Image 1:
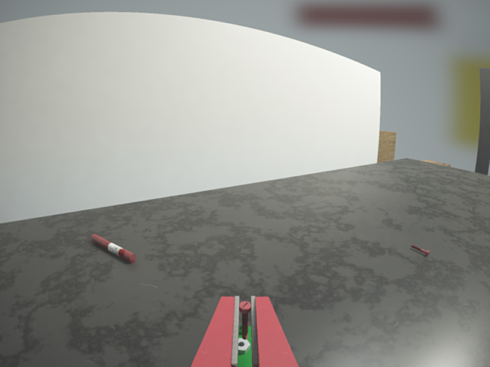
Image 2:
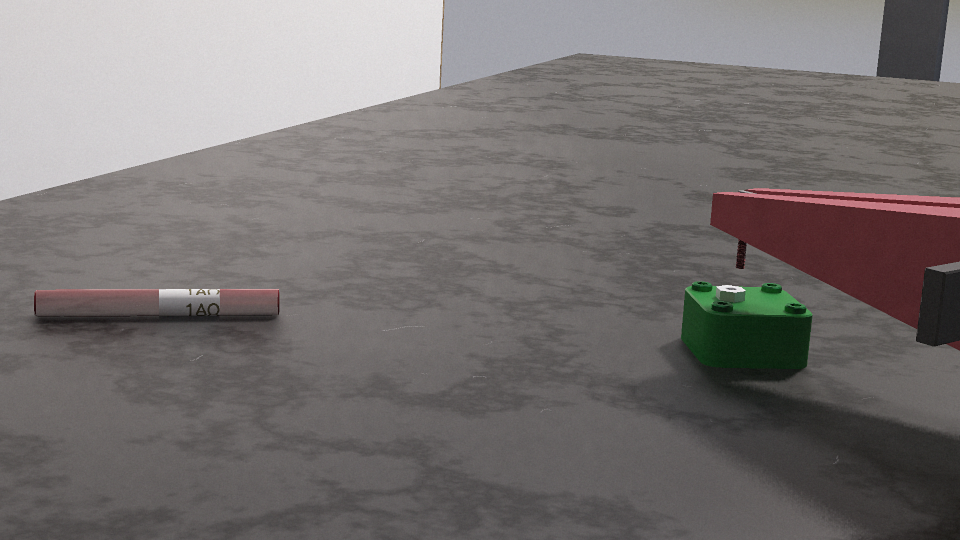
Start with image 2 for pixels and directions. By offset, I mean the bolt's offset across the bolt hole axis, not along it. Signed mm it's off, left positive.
-2 mm

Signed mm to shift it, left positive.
2 mm
